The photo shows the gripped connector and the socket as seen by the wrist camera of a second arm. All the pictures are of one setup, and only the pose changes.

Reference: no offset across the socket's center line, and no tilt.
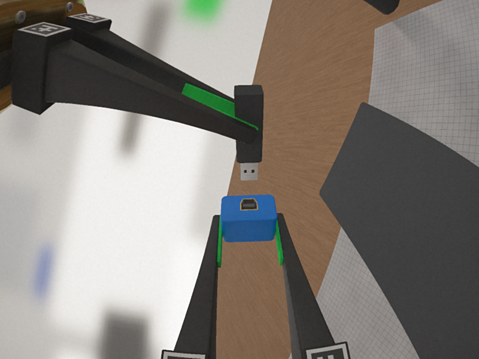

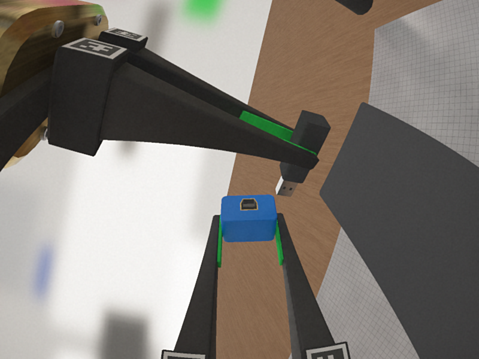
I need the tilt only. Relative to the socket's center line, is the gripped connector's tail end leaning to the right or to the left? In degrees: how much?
right, 15°
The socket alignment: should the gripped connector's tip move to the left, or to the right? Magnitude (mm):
left, 18 mm
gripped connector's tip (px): (282, 191)
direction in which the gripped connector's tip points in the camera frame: [-0.23, 0.73, 0.65]
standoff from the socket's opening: 9 mm

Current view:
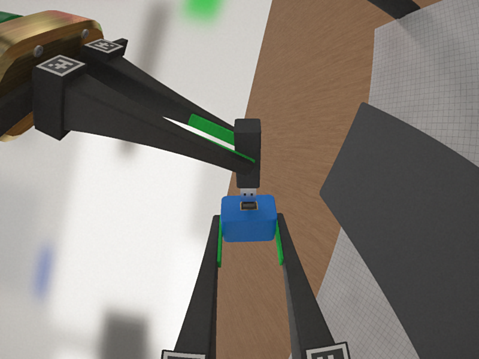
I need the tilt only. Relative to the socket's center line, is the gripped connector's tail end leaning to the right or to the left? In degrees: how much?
0°
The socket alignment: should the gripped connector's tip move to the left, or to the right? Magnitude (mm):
0 mm
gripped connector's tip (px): (248, 196)
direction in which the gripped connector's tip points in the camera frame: [0.03, 0.73, 0.68]
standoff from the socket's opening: 4 mm

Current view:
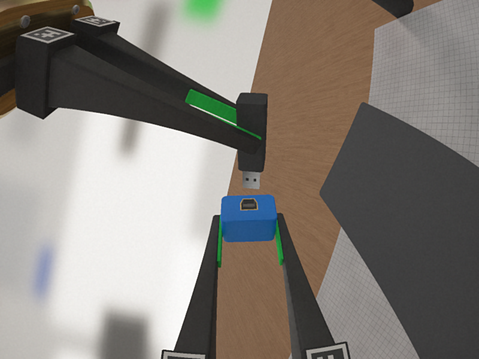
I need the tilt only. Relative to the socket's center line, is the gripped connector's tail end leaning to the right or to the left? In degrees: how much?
0°
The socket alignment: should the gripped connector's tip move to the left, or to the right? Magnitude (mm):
left, 2 mm
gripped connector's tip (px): (251, 183)
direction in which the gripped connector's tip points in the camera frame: [0.03, 0.76, 0.65]
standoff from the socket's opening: 18 mm
